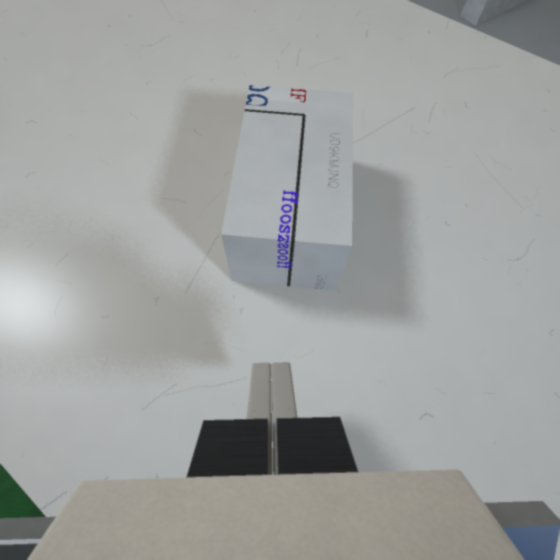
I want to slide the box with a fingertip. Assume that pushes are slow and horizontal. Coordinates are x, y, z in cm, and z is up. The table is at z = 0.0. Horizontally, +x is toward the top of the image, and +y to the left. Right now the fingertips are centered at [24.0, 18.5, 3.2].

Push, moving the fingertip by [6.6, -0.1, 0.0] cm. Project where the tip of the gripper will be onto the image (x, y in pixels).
[274, 240]

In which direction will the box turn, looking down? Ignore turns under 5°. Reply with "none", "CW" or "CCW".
none
